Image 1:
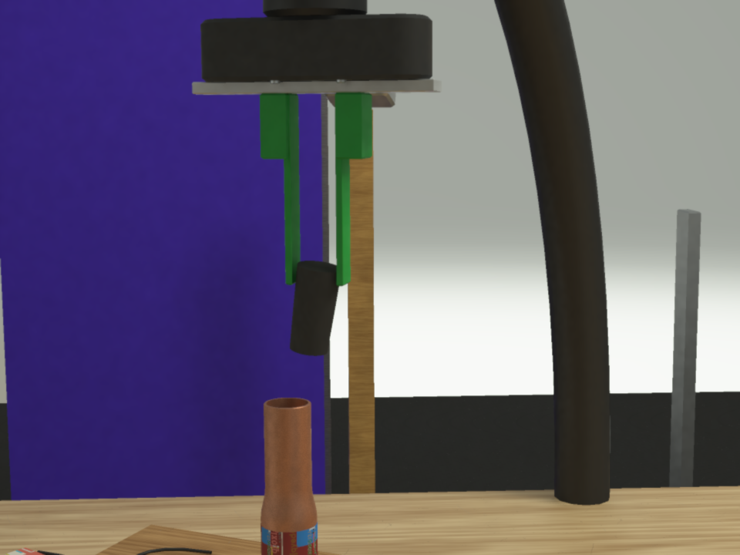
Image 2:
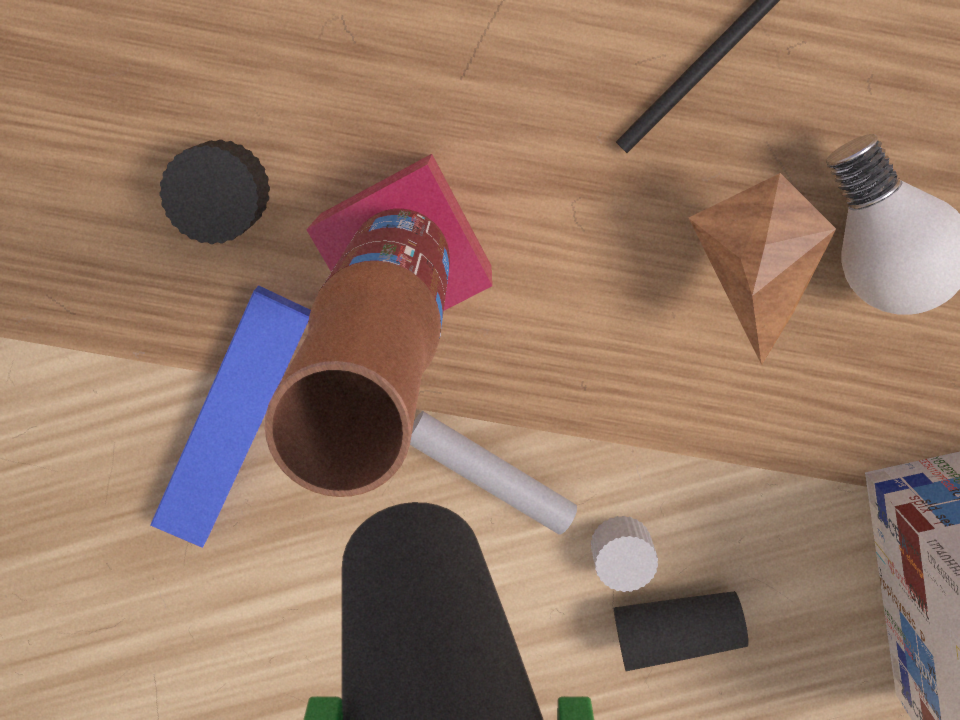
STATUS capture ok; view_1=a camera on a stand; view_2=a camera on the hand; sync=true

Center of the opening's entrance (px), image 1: [287, 402]
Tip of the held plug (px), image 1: [308, 349]
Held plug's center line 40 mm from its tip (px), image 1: [318, 275]
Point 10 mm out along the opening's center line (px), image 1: [287, 384]
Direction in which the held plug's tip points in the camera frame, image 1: [-0.14, 0.96, 0.24]
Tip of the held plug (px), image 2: [411, 562]
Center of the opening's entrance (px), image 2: [337, 431]
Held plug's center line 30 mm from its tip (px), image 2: [437, 707]
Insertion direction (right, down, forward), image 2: [0.00, -0.31, 0.95]
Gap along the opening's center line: 31.0 mm
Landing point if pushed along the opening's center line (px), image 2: [423, 472]
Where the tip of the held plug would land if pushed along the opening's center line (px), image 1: [309, 407]

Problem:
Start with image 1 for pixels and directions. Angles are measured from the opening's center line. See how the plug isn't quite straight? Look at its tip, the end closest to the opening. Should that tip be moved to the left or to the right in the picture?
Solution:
Right

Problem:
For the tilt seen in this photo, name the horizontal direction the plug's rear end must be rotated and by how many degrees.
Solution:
Left, 7.8°

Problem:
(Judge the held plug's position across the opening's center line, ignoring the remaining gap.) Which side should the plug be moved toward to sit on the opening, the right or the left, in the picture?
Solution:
left

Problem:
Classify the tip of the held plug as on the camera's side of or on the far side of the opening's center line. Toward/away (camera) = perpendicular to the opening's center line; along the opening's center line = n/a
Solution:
Camera's side

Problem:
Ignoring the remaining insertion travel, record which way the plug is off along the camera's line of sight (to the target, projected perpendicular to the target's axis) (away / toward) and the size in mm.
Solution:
Toward, 11.7 mm

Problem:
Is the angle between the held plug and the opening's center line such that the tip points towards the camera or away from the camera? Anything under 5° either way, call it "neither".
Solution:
Away

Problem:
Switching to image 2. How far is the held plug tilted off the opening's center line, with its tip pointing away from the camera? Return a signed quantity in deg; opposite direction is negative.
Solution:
-1.8

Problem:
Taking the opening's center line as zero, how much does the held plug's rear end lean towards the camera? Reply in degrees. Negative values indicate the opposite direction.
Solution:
-1.8
